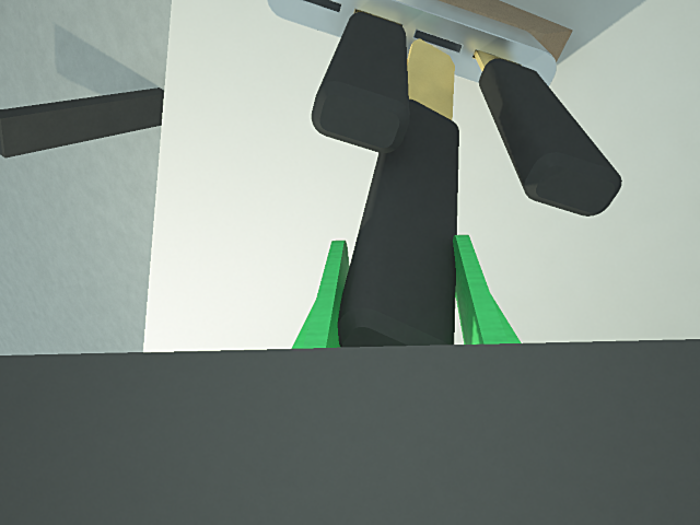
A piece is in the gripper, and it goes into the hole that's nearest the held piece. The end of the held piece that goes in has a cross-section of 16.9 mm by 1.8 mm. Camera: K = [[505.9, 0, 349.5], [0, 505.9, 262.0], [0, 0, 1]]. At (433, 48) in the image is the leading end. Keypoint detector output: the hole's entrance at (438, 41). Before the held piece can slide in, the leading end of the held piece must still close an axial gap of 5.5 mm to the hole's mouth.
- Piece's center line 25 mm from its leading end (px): (430, 74)
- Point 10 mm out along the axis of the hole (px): (439, 47)
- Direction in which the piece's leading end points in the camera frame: [0.17, -0.66, 0.73]
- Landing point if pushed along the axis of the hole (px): (433, 44)
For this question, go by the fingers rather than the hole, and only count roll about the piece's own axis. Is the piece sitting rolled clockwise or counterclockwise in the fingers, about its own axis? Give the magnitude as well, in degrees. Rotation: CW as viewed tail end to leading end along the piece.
31° clockwise
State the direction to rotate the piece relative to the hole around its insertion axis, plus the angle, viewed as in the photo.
counterclockwise, 10°
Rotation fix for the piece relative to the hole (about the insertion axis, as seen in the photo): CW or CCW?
CCW
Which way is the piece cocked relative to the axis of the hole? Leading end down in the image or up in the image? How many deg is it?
6° up
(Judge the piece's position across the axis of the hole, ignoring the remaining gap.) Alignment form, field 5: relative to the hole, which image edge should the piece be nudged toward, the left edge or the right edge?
Right edge
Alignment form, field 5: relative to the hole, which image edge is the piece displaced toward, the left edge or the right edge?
Left edge
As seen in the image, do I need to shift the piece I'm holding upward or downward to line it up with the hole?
upward
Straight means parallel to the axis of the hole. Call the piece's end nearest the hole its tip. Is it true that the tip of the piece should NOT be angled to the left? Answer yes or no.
no
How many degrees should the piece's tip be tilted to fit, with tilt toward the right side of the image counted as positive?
-5°
